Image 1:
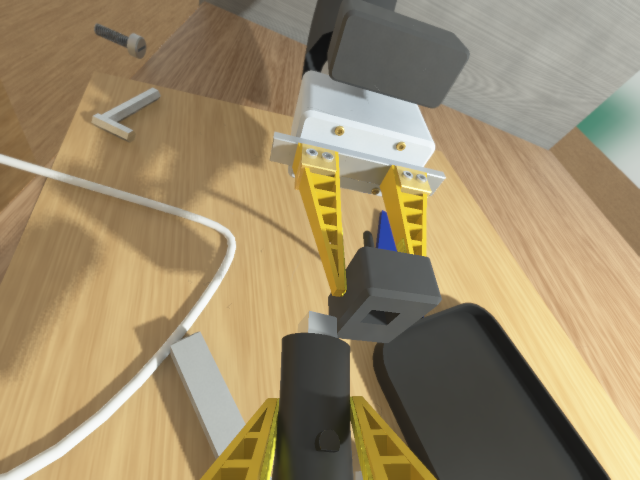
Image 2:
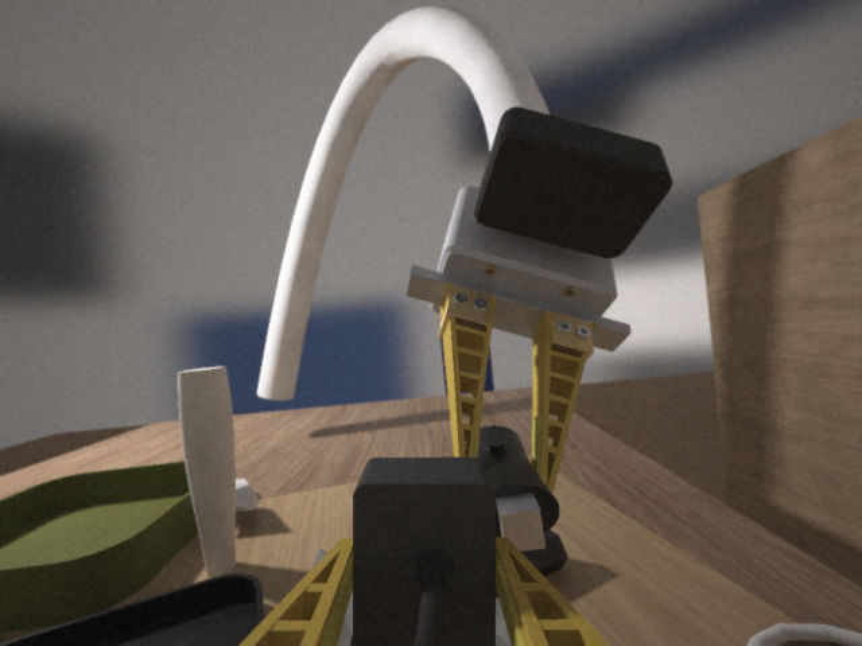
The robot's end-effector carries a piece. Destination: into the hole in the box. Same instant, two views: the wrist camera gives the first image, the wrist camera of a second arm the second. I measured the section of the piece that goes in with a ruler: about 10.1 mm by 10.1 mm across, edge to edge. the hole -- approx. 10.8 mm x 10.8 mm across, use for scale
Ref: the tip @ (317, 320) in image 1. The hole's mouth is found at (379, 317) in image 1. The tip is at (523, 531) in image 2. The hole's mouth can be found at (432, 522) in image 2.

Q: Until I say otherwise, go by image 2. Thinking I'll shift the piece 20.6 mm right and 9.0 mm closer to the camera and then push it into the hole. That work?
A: No. That move goes the wrong way. Tilt the piece's rear end 3° left and 3° farther from the camera, pivoting on its tip. Roll it 8° counterclockwise, as seen from its rear end. Shift the piece 20.6 mm left and 9.0 mm closer to the camera. Then push it straight in.
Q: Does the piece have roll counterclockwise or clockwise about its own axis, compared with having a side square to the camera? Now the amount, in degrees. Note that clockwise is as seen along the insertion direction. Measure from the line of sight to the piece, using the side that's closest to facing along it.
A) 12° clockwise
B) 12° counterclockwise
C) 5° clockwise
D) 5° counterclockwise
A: B
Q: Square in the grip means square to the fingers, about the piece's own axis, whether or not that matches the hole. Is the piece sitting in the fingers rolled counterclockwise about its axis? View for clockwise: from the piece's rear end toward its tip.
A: no
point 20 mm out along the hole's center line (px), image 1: (388, 378)
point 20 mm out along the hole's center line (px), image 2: (431, 488)
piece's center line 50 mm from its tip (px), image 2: (495, 455)
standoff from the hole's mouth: 1.9 mm
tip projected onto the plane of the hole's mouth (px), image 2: (524, 535)
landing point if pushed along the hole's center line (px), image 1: (317, 314)
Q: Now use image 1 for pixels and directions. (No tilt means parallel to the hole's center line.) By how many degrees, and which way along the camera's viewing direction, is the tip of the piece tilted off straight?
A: 4° away from the camera
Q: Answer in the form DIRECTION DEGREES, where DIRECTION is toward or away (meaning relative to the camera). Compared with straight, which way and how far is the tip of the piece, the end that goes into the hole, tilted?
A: away 4
